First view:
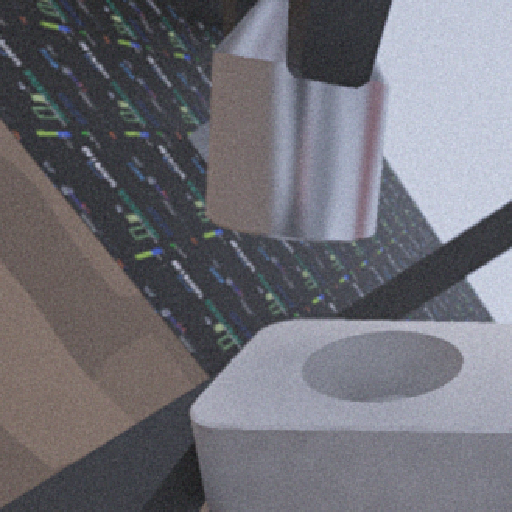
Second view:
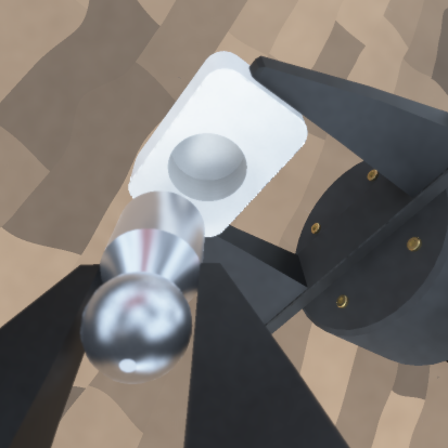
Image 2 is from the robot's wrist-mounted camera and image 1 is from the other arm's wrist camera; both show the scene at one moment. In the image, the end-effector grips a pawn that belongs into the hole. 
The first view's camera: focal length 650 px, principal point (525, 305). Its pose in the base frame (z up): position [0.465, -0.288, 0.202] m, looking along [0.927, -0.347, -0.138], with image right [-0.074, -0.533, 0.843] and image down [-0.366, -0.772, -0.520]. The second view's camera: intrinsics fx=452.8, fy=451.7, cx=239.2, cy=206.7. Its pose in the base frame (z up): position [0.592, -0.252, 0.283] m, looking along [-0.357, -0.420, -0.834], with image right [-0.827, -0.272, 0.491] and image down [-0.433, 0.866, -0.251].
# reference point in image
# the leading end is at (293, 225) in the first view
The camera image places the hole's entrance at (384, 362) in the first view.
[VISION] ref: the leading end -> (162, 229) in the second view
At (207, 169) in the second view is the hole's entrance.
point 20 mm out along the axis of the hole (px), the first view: (376, 236)
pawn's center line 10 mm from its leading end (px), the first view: (298, 158)
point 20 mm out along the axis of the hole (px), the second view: (206, 206)
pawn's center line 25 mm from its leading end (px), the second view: (149, 280)
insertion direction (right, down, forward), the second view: [-0.05, -0.58, 0.81]
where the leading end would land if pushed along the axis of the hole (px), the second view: (168, 190)
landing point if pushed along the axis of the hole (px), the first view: (306, 345)

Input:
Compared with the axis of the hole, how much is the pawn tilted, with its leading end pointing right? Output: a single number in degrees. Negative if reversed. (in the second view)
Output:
1.9

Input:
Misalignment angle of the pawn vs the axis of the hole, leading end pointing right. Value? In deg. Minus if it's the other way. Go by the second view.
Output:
1.9

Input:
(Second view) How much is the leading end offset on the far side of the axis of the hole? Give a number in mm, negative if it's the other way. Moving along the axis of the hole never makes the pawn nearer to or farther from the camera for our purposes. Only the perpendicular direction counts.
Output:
9

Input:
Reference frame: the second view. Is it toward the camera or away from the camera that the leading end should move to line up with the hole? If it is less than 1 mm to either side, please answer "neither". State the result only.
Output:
toward

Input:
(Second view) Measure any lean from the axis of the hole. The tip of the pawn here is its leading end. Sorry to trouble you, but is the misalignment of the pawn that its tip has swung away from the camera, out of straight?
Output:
Yes

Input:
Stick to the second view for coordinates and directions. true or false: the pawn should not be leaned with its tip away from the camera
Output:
true
